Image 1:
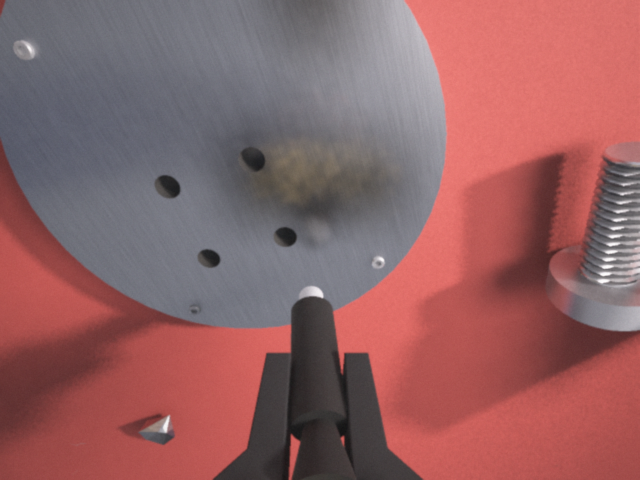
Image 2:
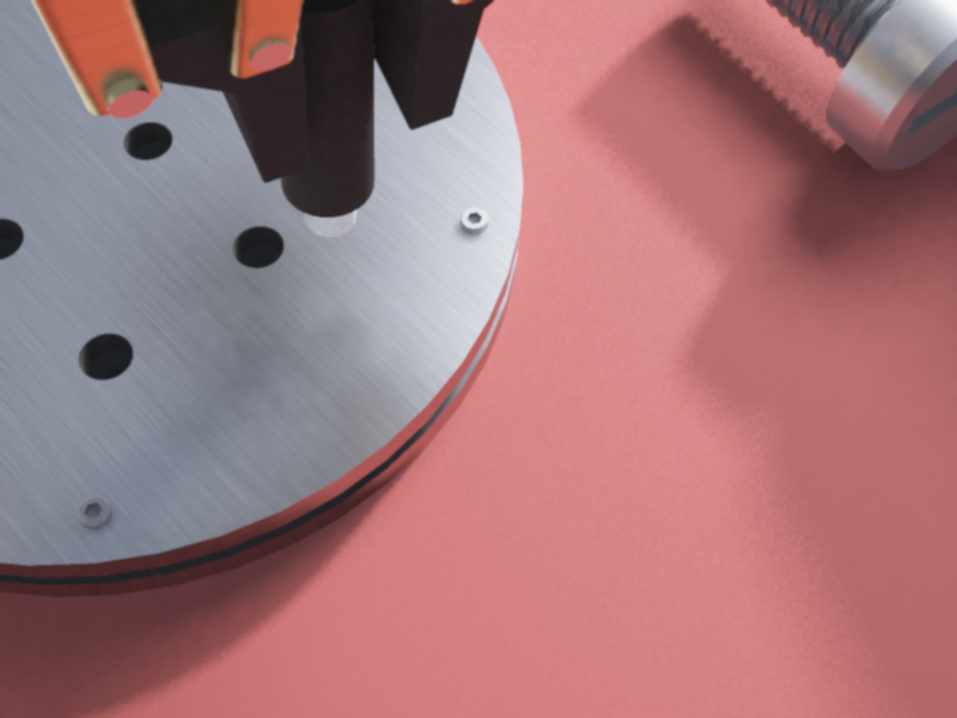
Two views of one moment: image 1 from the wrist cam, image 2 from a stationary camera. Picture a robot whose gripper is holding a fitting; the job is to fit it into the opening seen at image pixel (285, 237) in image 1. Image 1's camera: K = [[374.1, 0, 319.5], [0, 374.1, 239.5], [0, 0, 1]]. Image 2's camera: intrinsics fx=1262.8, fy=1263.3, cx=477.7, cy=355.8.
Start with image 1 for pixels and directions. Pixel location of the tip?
[310, 294]
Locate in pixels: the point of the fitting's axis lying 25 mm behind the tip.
[314, 350]
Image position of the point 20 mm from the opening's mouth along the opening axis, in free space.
[280, 269]
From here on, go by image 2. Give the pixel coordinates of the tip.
[329, 216]
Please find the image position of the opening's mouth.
[258, 247]
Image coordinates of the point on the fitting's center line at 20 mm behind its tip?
[325, 129]
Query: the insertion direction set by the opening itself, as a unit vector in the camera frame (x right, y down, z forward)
[-0.02, 0.49, 0.87]
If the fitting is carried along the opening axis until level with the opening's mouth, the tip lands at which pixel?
[339, 281]
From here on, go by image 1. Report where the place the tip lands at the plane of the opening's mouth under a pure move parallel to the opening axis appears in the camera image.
[311, 264]
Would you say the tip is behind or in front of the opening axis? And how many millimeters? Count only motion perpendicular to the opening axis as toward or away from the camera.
11 mm behind
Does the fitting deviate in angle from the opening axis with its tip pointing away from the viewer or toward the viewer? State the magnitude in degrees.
0°
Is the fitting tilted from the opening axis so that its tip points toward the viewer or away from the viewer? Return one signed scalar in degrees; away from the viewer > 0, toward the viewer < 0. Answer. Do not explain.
0
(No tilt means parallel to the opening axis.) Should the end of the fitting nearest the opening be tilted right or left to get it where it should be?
right
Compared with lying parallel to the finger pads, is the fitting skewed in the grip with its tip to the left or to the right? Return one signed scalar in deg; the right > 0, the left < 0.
-3
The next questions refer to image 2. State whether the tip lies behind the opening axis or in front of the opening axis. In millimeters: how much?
10 mm in front
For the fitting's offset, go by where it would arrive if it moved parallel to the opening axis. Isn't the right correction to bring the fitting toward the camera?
No
